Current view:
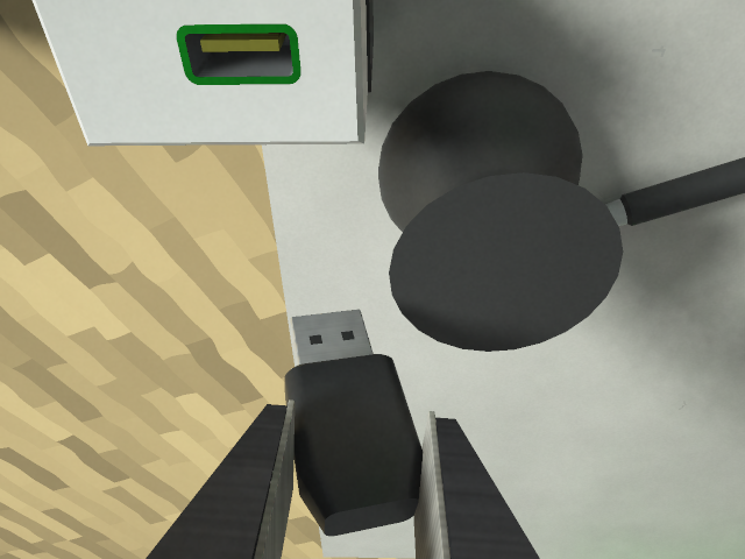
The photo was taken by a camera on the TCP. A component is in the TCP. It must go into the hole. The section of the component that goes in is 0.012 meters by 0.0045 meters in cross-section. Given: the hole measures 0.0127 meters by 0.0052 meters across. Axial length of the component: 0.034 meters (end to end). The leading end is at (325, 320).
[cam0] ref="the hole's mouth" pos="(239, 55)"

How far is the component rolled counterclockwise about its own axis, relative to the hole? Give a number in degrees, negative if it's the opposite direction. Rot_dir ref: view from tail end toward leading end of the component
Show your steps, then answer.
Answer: Across its leading end, its midline runs from (290, 324) to (359, 316)
Matched to the hole, that would run from (290, 327) to (359, 314)
So it's rolled about 6° clockwise
Answer: -6
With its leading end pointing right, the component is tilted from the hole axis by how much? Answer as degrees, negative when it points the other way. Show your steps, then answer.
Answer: Leading end at (325, 320)
30 mm back along its center line: (363, 485)
If it were straight, that would be at (306, 482)
The difference has a component of 58.2 px right
At about 7.4 px/mm, that's 58.2 / 7.4 = 7.9 mm
Its tail end leans asin(7.9 / 30) = 15° that way, so its leading end points left
Answer: -15
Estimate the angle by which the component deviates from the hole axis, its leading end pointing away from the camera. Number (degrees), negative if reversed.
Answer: 0
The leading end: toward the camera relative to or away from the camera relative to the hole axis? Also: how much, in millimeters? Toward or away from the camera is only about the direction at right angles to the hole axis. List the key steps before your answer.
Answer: Leading end at (325, 320), hole at (239, 55)
Gap along the axis ≈ 1.7 mm
Pushed straight in, it lands at (326, 313)
Its miss has a component of 221.9 px away from the camera
Scale that way ≈ 5.58 px/mm
Offset = 221.9 / 5.58 = 39.8 mm
Answer: Away, 39.8 mm
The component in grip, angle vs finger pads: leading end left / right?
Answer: Left
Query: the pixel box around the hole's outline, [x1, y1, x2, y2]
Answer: [183, 32, 293, 77]
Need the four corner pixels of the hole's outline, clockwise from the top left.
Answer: (183, 33), (288, 32), (293, 76), (193, 77)
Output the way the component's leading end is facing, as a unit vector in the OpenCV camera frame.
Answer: [-0.23, -0.69, 0.69]
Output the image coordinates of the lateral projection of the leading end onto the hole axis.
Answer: (236, 60)
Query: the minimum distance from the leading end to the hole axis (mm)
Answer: 44.7 mm
